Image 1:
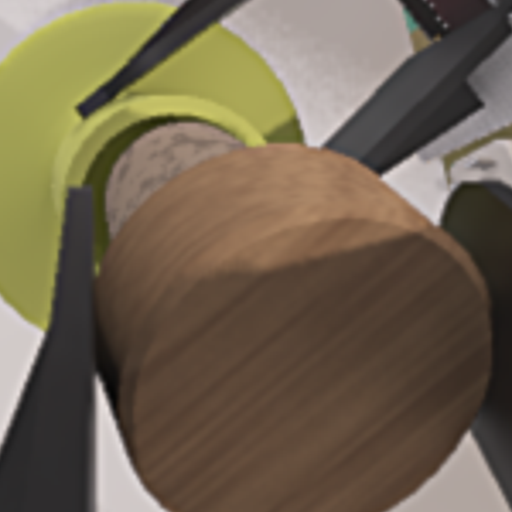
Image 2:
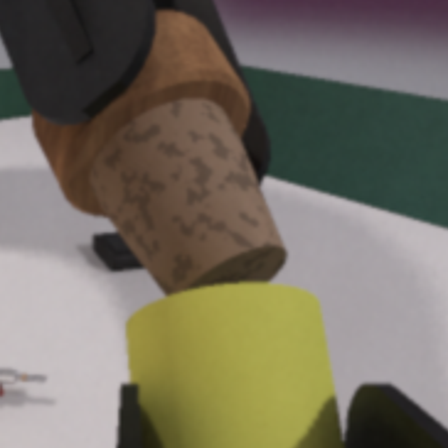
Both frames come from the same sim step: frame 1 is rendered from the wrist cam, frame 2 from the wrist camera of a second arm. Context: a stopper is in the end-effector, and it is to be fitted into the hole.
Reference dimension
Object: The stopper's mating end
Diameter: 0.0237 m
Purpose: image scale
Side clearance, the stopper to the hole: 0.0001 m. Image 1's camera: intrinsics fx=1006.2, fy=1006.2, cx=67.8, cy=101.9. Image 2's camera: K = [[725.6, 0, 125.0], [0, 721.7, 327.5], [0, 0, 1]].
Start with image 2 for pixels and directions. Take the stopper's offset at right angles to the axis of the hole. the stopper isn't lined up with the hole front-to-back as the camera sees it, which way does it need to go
back, away from the camera
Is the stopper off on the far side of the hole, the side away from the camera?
No
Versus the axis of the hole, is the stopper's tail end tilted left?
yes
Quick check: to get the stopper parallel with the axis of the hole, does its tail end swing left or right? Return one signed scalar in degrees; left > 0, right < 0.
-20
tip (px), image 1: (180, 194)
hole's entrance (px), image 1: (174, 209)
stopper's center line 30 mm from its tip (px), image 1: (273, 328)
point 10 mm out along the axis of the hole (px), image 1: (187, 219)
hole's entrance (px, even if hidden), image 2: (221, 319)
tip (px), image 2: (232, 283)
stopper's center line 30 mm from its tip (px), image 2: (147, 133)
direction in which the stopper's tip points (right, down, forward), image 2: [0.41, 0.84, -0.36]
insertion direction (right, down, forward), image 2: [0.08, 0.94, -0.32]
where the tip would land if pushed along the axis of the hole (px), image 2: (236, 315)
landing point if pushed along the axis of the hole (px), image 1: (173, 190)
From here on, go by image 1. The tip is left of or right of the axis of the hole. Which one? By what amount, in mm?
left, 0.1 mm
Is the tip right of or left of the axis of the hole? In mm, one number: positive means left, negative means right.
0.1
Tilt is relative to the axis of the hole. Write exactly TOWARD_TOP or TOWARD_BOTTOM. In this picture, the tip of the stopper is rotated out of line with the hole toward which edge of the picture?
TOWARD_TOP
